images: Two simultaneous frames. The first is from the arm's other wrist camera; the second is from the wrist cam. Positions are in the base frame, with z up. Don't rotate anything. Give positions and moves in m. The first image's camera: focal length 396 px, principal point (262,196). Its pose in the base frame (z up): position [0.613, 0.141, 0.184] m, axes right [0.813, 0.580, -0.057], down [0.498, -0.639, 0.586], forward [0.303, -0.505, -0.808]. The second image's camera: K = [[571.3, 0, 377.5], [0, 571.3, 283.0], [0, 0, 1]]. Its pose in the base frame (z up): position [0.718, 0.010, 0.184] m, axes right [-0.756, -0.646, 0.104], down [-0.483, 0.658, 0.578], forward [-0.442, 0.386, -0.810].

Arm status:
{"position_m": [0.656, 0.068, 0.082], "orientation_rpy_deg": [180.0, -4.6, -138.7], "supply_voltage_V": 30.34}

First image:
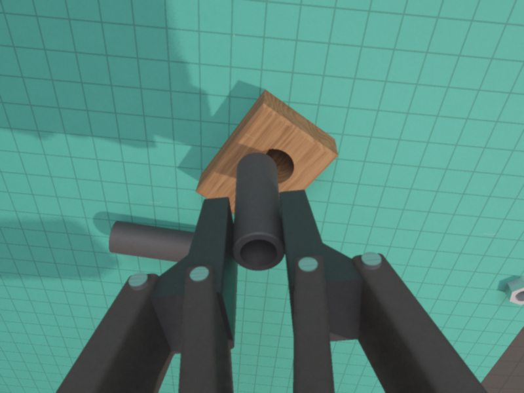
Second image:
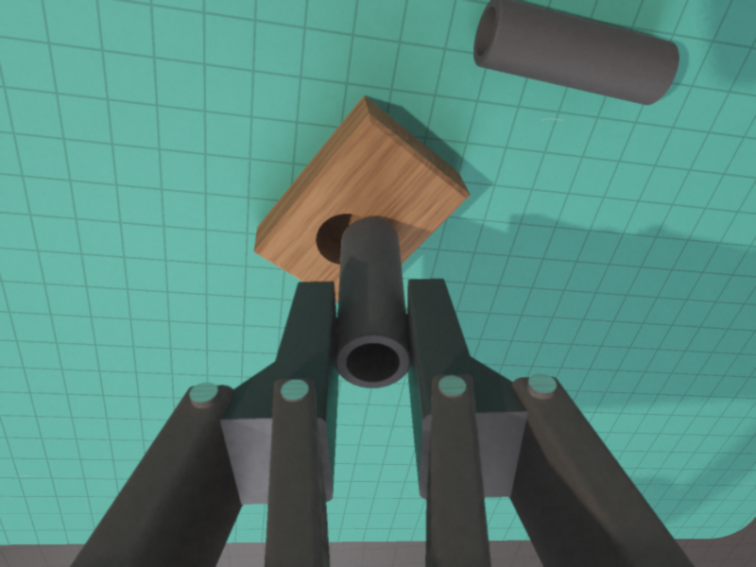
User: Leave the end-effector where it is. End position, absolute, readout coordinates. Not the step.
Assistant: [0.656, 0.068, 0.082]
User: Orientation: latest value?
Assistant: [180.0, -4.6, -138.7]
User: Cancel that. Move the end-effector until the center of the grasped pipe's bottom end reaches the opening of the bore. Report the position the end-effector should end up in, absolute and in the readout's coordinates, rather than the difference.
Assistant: [0.661, 0.072, 0.080]
